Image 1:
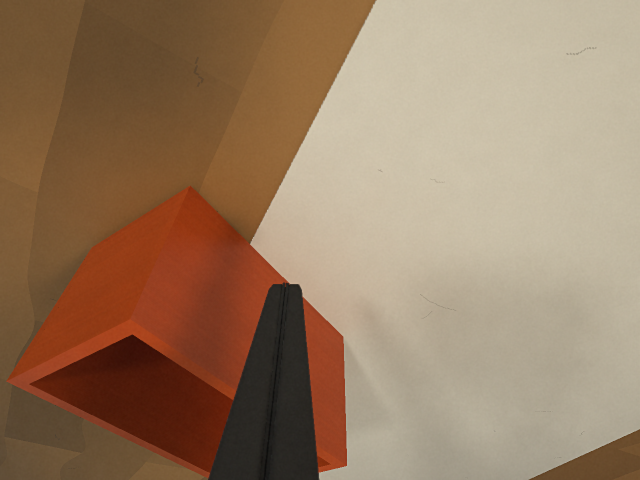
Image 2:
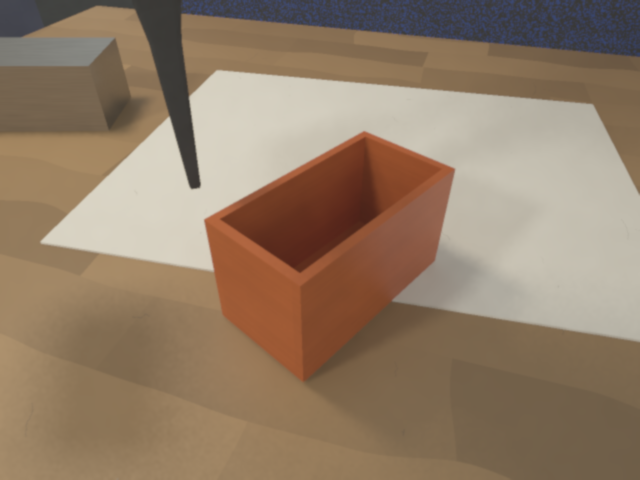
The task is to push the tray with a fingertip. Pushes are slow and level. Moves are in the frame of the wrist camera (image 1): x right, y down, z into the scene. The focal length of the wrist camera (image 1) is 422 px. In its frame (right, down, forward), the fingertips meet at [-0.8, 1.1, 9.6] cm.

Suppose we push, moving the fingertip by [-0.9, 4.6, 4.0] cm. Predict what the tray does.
It slides, and turns clockwise by about 20° (seen from above).
